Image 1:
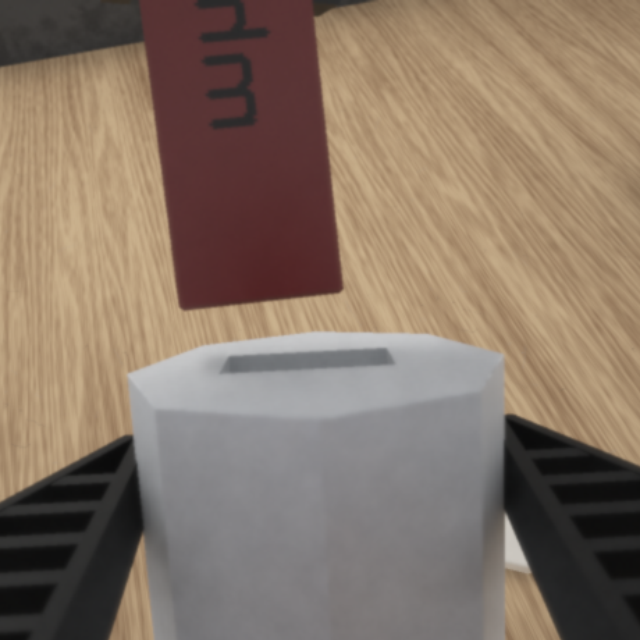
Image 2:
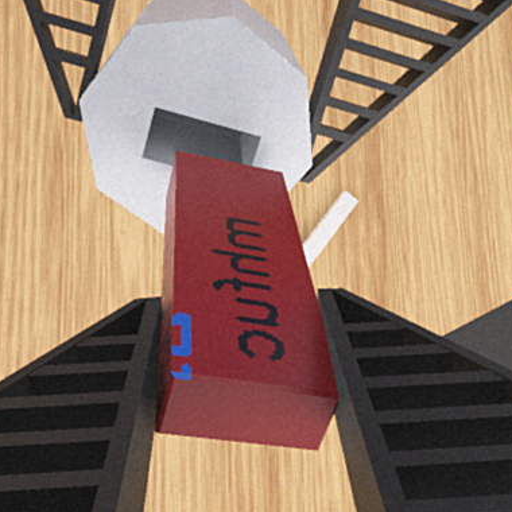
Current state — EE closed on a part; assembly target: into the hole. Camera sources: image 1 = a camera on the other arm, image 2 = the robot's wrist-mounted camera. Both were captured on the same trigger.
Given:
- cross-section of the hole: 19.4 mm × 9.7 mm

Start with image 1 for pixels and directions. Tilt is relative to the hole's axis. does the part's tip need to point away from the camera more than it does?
yes
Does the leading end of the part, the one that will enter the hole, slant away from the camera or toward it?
toward
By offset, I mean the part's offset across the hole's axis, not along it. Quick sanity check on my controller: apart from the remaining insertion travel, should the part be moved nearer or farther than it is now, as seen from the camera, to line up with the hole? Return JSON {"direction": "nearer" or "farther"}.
{"direction": "nearer"}
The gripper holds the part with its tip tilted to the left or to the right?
The tip is tilted to the right.
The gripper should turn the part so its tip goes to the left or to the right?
So the tip goes to the left.
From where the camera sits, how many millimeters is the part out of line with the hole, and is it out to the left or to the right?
5 mm, to the left
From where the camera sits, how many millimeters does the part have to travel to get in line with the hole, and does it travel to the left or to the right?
5 mm, to the right
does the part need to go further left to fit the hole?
no
